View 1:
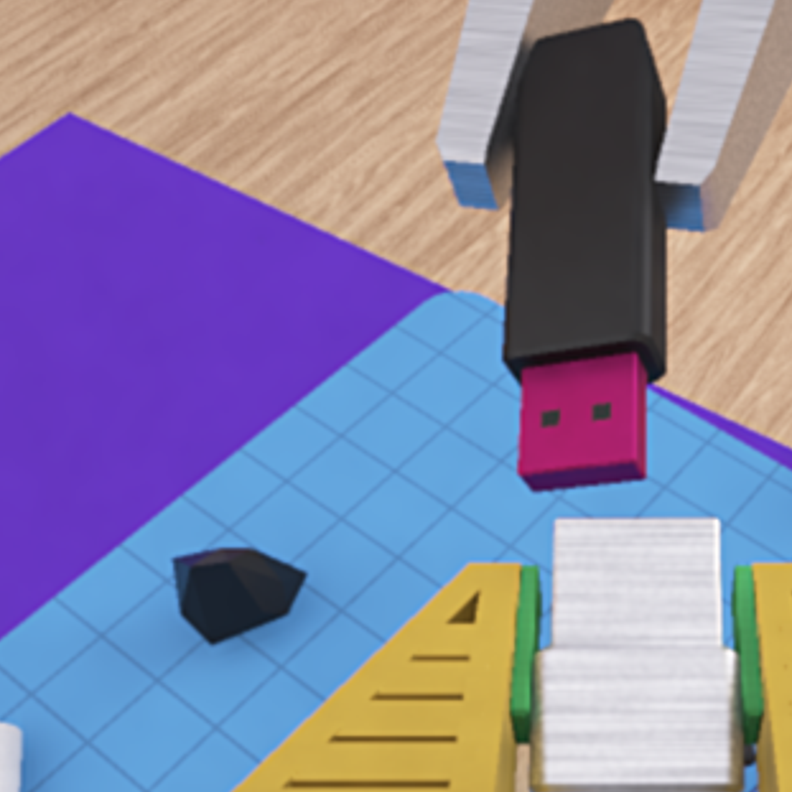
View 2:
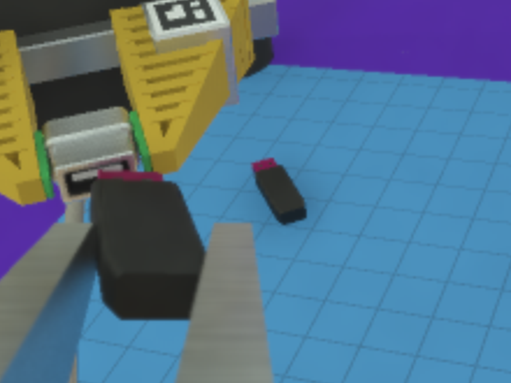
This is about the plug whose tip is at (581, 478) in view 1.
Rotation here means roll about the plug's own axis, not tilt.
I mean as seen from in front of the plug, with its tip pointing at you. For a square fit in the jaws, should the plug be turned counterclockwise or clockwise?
Clockwise
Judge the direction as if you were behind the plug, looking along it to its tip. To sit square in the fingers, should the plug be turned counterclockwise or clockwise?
Counterclockwise
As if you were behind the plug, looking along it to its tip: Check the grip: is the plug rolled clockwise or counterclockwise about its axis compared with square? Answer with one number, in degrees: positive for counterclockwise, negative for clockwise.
-7
